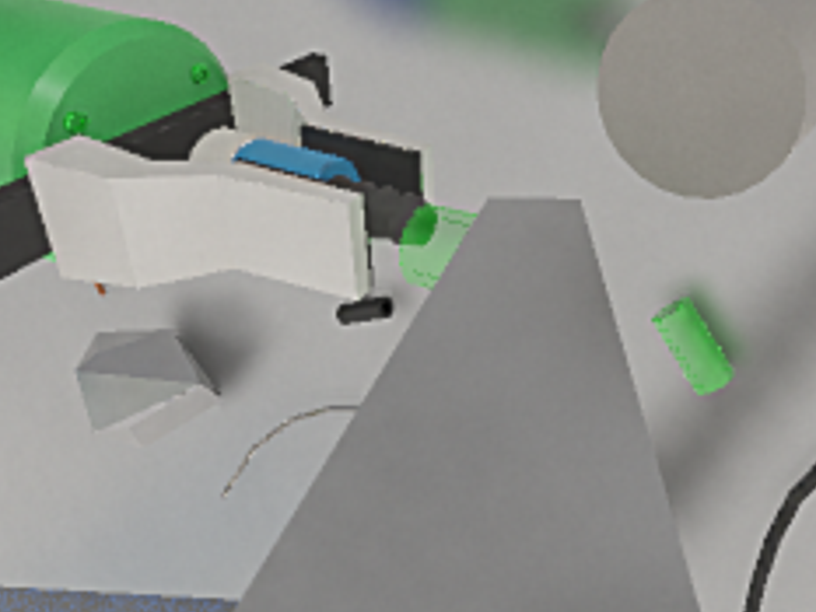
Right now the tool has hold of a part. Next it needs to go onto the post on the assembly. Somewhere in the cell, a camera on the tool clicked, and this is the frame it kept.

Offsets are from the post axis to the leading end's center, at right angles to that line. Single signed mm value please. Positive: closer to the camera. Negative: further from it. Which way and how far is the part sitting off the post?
3.8

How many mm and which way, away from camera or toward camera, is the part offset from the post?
3.8 mm toward the camera.

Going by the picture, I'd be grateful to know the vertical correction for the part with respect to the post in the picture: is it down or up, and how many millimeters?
Up, 3.9 mm

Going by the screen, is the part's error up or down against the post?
The error is down on the screen.

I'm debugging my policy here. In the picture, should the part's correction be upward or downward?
Upward
